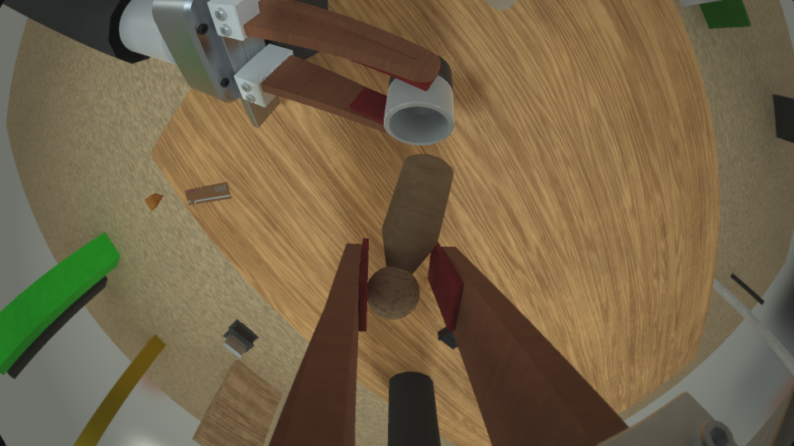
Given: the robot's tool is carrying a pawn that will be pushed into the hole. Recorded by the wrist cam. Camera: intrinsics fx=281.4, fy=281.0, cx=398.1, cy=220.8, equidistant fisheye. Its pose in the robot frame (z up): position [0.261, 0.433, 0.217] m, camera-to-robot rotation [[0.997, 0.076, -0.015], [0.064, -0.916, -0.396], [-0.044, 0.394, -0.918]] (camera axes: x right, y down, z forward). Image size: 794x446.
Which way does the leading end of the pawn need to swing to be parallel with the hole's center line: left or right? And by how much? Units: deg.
left, 12°
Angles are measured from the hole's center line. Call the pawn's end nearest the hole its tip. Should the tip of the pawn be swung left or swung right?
It should be swung left.
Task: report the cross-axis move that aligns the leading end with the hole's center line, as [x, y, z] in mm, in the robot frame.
[-4.2, 2.9, 3.3]
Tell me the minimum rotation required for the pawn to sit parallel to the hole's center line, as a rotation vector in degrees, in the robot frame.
[2, 8, 9]
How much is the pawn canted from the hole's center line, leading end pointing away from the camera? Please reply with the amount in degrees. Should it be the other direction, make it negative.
2
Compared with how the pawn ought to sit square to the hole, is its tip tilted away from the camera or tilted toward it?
Away from the camera
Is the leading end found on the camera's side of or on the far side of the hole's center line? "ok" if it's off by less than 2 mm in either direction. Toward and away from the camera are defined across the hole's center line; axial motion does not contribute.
far side
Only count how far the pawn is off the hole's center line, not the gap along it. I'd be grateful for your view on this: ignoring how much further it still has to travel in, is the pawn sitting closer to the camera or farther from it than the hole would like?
farther
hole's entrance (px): (418, 126)
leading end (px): (428, 168)
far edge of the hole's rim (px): (418, 143)
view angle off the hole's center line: 52°
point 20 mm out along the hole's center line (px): (416, 177)
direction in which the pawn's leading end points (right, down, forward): [0.28, -0.90, 0.33]
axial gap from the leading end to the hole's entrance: 14.0 mm
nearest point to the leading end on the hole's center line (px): (417, 160)
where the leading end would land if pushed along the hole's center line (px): (429, 134)
